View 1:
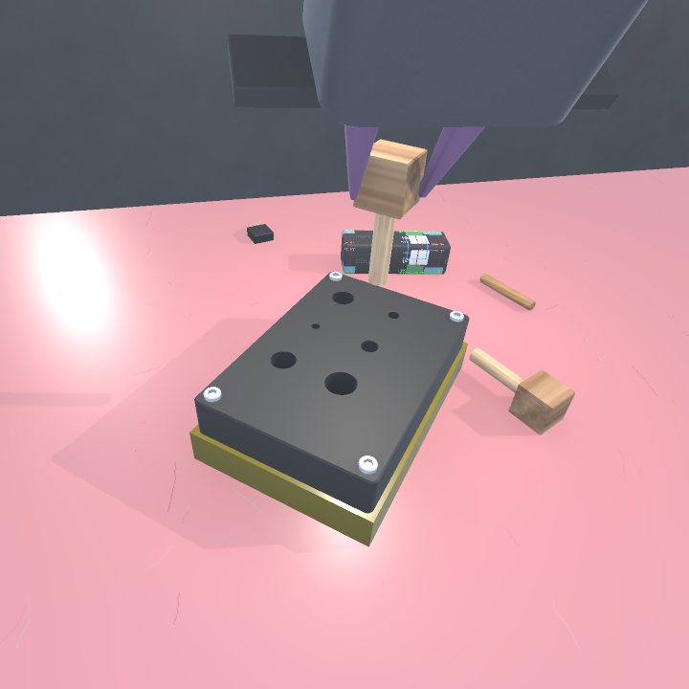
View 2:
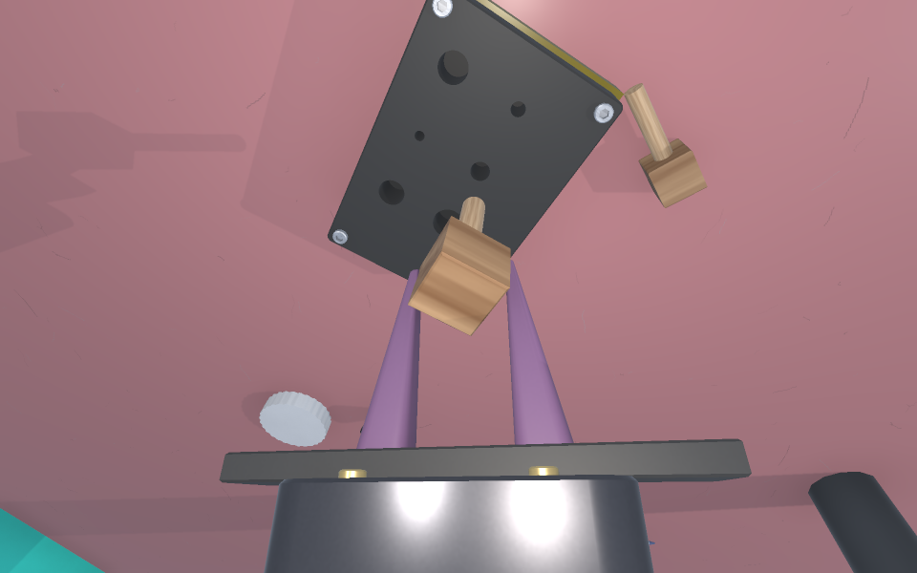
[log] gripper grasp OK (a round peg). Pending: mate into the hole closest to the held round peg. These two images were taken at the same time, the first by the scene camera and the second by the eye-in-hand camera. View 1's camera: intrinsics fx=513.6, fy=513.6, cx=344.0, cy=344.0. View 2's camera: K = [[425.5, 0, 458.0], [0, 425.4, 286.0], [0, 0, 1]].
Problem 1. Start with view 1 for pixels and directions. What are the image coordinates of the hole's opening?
(369,346)
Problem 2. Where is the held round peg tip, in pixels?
(377,280)
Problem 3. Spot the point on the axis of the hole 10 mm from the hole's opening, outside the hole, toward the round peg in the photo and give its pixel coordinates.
(371,327)
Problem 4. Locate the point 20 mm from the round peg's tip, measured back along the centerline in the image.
(383,233)
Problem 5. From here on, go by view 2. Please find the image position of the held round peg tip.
(473,207)
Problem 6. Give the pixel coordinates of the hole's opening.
(480,171)
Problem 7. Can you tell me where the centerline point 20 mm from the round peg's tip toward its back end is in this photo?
(468,236)
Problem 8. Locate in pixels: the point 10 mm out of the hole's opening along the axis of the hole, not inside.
(478,181)
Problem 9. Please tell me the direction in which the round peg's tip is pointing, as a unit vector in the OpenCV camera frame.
[0.11, -0.57, 0.81]
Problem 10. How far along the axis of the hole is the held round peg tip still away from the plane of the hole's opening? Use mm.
33 mm
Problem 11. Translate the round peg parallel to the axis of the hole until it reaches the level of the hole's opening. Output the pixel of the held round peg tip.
(480,171)
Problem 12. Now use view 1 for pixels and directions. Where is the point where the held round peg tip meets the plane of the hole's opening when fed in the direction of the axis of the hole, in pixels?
(369,346)
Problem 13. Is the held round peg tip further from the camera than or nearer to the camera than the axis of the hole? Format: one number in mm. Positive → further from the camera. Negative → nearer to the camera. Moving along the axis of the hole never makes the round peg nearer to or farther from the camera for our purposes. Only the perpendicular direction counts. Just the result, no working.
0
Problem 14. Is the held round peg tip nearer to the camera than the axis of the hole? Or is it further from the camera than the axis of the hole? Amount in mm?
0 mm
